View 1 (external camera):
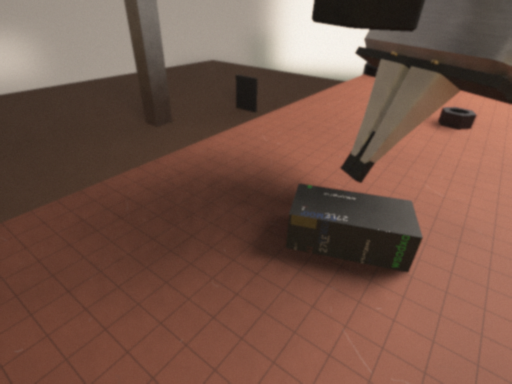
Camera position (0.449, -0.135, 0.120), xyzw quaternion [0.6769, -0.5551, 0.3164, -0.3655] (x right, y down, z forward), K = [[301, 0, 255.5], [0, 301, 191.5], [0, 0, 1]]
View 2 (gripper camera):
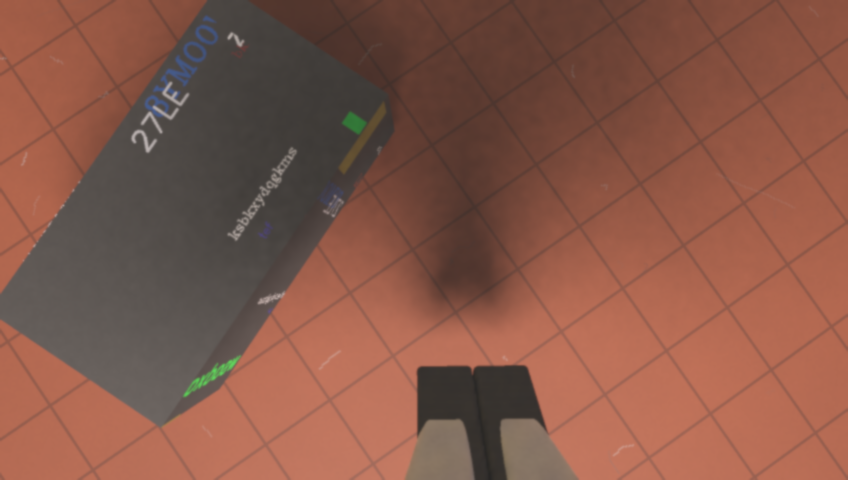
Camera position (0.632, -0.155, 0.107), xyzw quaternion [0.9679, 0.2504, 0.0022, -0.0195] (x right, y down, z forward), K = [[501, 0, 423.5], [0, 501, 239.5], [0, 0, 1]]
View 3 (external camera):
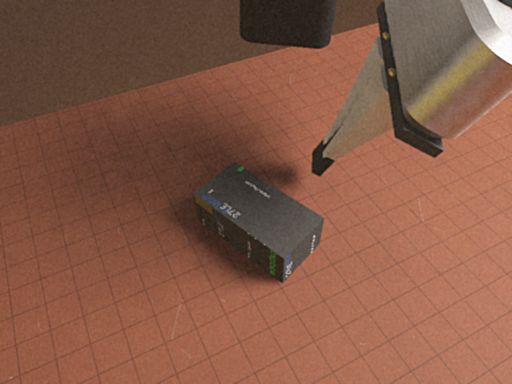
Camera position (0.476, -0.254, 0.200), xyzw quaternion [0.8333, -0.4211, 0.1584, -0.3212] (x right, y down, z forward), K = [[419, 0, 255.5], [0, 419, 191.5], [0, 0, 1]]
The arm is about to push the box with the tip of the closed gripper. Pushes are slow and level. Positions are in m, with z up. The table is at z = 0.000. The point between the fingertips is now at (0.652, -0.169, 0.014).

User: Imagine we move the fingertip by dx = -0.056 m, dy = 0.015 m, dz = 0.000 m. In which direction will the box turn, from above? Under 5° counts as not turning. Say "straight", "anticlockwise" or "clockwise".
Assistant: anticlockwise

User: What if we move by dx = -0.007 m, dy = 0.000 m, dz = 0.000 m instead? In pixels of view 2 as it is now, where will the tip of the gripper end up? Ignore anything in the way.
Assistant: (438, 360)
